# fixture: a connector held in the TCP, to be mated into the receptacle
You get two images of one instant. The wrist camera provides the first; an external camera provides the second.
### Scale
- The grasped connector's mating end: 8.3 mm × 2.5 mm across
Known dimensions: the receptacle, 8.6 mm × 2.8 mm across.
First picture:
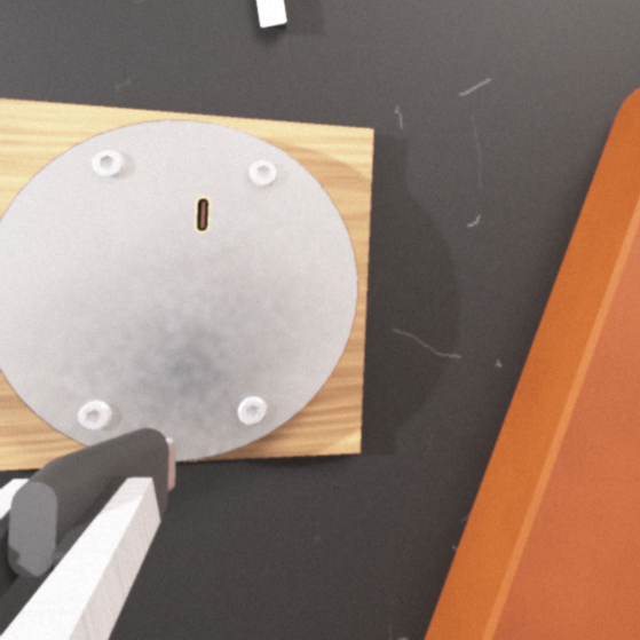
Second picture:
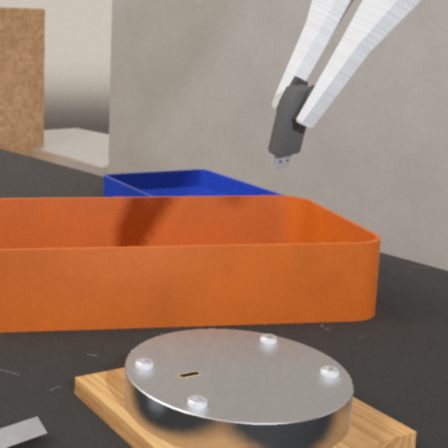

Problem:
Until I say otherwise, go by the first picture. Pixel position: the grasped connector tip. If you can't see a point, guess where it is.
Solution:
(168, 464)

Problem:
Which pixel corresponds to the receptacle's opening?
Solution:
(202, 214)

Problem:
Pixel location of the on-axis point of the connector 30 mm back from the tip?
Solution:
(51, 520)

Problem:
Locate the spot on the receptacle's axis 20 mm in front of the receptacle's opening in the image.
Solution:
(193, 211)

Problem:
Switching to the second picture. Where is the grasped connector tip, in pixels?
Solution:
(280, 167)

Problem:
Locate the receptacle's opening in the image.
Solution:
(189, 374)

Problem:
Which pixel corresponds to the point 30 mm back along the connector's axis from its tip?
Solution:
(296, 96)

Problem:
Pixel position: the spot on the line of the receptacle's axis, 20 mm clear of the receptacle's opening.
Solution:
(191, 324)

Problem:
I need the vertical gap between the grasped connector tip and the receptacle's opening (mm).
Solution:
77 mm

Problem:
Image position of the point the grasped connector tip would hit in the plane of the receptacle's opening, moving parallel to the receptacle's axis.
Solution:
(269, 351)

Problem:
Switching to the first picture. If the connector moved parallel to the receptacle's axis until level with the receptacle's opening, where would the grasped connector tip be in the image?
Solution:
(214, 382)

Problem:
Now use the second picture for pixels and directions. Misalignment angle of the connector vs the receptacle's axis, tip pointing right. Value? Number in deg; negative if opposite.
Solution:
-8

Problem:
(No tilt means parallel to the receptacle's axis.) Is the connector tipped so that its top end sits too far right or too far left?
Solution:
right

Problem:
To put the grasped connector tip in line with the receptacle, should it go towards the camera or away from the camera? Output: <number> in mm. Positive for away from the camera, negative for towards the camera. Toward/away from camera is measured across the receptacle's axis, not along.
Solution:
-30

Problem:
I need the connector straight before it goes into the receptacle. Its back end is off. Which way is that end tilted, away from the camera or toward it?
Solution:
Toward the camera.

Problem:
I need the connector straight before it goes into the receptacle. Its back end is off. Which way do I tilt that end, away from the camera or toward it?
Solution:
Away from the camera.
